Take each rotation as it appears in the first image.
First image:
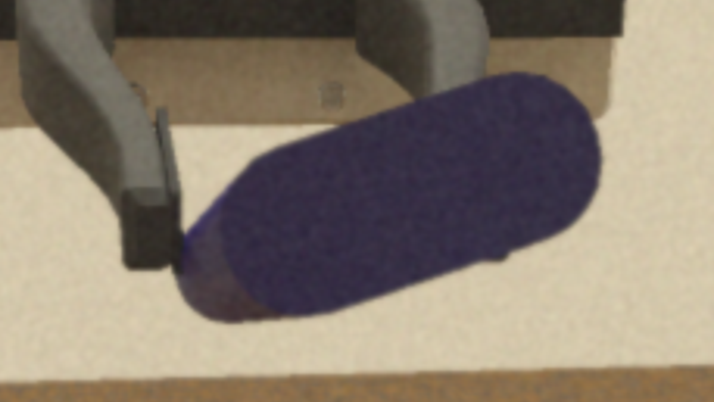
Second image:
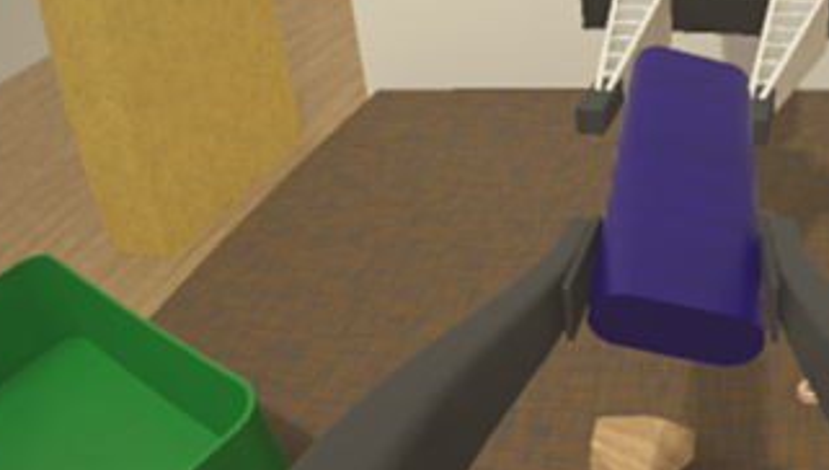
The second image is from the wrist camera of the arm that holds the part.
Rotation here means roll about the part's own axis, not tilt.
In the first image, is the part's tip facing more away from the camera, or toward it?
toward
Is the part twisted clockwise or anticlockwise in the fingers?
anticlockwise
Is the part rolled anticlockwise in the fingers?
yes
